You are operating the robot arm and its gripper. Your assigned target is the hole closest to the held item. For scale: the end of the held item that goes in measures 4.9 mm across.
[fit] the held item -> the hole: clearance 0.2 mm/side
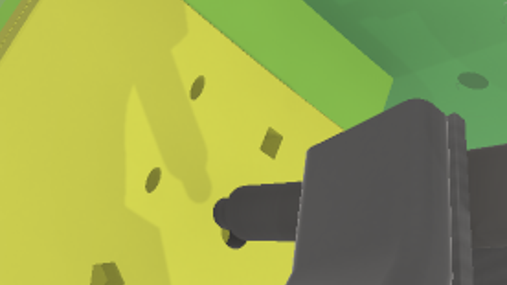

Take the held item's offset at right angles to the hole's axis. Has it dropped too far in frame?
No
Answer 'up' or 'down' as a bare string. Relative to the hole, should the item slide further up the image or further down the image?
down
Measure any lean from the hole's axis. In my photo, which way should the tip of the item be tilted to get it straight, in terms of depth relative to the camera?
Toward the camera
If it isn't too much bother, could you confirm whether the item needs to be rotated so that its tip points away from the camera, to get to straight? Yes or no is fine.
No
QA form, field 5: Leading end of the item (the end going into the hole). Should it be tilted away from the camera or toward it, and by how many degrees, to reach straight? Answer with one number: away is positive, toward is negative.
-2°
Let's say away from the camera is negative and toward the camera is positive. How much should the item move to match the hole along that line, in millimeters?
-4.8 mm
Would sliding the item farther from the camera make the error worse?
No
